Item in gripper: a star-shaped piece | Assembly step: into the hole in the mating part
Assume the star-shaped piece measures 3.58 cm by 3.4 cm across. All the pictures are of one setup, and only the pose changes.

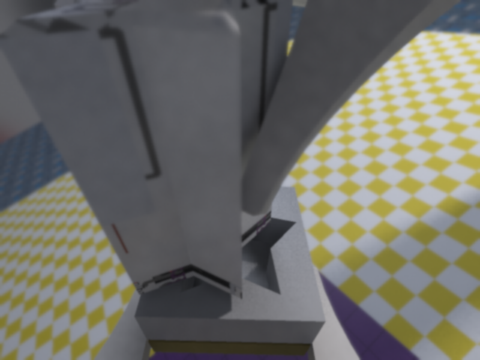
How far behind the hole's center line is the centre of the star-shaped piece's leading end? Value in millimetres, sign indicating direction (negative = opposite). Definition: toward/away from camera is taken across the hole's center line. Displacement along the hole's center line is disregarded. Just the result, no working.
-1

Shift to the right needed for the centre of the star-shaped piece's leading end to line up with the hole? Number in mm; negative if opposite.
8

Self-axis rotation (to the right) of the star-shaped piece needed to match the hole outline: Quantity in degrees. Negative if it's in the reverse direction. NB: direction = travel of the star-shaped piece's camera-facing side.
2

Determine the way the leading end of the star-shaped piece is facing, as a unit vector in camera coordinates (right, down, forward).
[0.03, 0.75, 0.66]

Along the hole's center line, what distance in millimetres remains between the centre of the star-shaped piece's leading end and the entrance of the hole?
1 mm

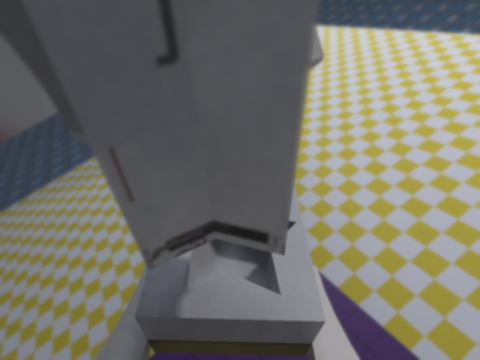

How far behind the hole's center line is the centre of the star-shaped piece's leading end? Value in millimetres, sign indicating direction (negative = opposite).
-4

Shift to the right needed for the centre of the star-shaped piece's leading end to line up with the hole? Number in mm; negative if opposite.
4

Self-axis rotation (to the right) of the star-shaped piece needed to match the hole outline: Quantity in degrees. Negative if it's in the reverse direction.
-6

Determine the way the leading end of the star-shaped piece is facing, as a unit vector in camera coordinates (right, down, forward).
[0.05, 0.76, 0.65]

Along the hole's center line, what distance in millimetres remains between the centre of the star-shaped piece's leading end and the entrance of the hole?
18 mm

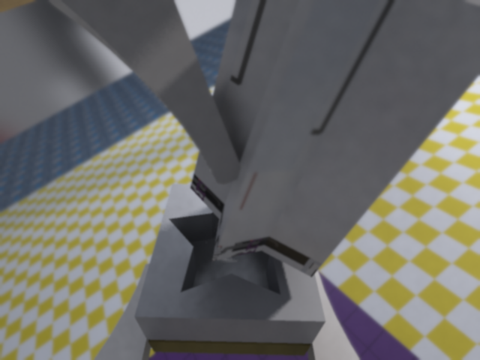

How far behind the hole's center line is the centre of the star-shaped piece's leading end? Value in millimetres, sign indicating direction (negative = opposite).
2

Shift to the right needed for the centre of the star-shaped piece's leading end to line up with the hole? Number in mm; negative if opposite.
-6

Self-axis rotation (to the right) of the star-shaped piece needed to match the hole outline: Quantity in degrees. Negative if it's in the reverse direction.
-1

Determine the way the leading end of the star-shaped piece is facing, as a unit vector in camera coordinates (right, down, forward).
[-0.28, 0.75, 0.59]

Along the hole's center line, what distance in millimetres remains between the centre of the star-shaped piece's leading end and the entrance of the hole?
6 mm

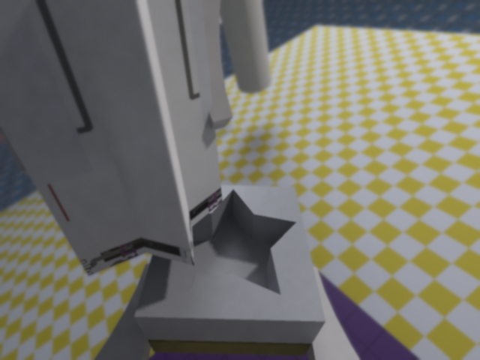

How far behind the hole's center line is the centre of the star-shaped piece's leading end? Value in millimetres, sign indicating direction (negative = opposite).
5

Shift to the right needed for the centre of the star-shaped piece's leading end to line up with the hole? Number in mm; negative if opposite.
19

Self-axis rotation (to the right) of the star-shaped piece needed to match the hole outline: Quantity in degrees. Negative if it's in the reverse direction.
-5

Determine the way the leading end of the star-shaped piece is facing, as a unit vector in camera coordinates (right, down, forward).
[0.06, 0.82, 0.57]

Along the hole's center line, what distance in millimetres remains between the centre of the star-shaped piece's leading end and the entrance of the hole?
3 mm

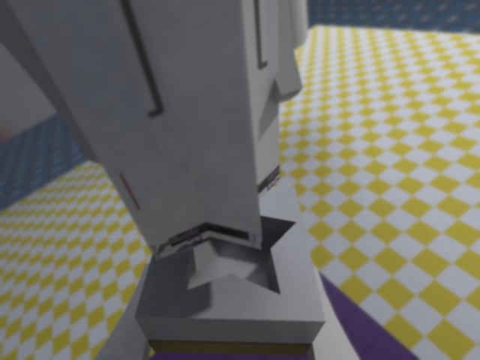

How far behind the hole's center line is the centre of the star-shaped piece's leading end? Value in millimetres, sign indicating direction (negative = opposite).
3

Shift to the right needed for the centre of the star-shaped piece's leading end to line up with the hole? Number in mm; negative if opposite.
5

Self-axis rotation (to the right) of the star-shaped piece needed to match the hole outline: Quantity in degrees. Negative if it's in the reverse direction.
-3

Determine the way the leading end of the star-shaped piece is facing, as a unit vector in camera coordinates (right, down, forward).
[0.12, 0.74, 0.66]

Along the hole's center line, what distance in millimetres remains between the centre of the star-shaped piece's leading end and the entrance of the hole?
9 mm

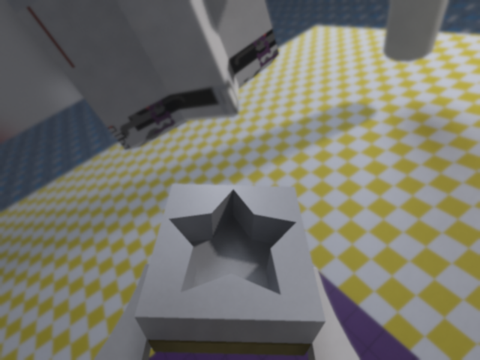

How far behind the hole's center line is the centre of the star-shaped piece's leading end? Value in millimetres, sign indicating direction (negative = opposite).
11

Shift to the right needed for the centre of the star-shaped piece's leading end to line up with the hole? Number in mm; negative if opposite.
7

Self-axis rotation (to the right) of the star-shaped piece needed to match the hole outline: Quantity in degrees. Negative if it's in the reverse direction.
5

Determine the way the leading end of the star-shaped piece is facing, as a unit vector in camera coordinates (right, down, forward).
[0.38, 0.71, 0.60]

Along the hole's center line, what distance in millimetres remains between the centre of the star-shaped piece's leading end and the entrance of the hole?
33 mm

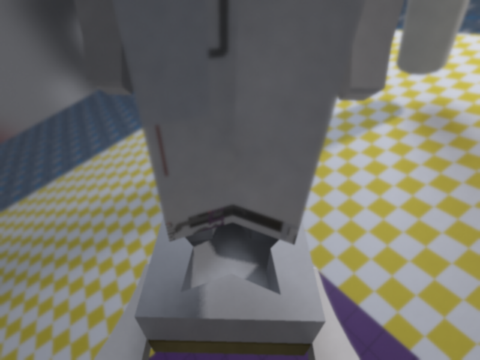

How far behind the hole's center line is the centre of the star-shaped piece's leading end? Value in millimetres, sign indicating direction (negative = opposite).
0

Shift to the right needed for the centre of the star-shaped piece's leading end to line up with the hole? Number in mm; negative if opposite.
0

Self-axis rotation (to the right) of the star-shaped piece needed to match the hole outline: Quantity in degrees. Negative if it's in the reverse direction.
0

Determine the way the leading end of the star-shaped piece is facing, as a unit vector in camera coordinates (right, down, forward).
[-0.02, 0.75, 0.66]

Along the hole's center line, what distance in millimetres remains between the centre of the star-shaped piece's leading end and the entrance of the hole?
17 mm

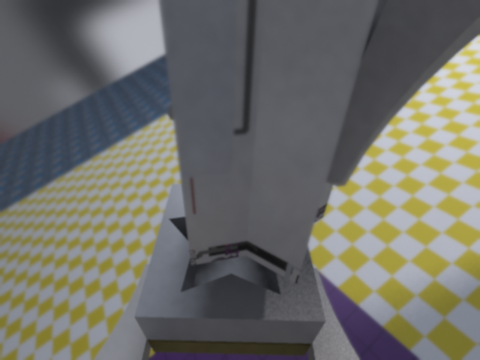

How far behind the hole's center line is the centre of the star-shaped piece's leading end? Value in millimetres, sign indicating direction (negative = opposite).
0

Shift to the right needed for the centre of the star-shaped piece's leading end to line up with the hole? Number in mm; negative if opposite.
-5

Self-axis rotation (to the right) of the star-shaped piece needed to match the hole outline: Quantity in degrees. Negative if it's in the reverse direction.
10

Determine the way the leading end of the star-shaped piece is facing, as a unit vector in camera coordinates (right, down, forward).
[-0.02, 0.80, 0.60]

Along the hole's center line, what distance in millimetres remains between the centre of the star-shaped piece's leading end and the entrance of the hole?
5 mm
